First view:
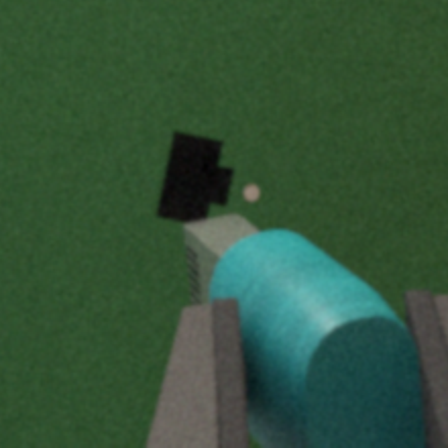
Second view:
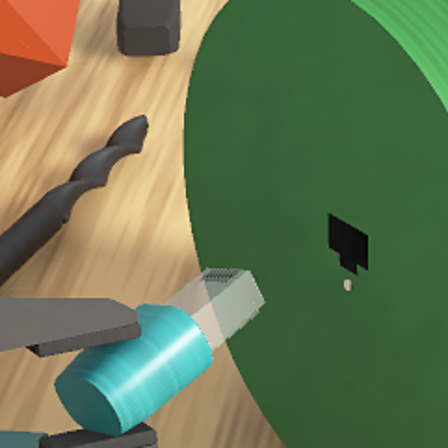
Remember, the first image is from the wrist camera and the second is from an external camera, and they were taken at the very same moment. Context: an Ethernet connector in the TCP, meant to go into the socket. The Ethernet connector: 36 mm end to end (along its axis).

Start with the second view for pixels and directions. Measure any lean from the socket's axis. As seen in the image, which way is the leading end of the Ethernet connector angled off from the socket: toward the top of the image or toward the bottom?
top
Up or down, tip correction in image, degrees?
Down 19°
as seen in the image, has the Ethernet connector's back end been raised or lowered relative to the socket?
it's been lowered.
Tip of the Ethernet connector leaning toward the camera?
No
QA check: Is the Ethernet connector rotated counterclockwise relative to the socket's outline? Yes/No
Yes
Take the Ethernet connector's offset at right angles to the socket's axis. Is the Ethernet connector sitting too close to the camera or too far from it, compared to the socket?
Too far
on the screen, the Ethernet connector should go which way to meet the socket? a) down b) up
b
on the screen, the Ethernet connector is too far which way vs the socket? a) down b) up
a
